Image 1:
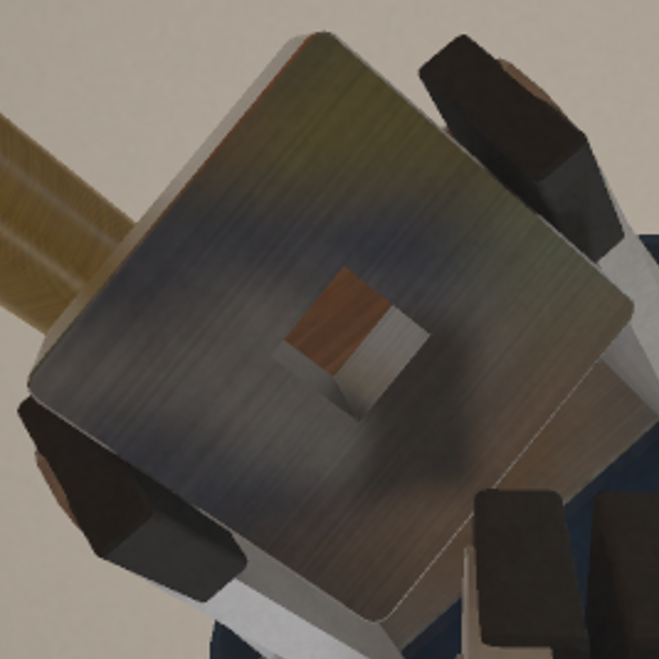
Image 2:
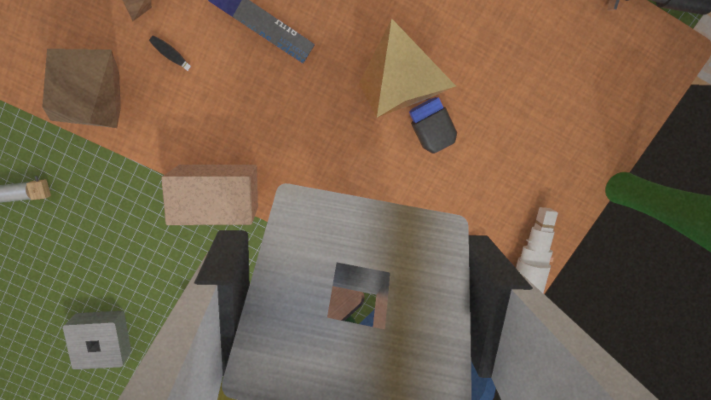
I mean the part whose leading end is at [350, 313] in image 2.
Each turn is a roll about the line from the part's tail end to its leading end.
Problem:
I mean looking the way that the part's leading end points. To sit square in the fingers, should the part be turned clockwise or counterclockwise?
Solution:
counterclockwise

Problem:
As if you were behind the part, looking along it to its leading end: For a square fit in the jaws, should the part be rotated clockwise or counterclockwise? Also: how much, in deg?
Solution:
counterclockwise, 10°

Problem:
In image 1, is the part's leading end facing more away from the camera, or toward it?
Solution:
toward

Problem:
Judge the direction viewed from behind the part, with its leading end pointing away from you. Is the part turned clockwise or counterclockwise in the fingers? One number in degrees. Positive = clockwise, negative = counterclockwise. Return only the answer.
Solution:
+10

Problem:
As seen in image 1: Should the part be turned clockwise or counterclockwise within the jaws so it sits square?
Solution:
clockwise
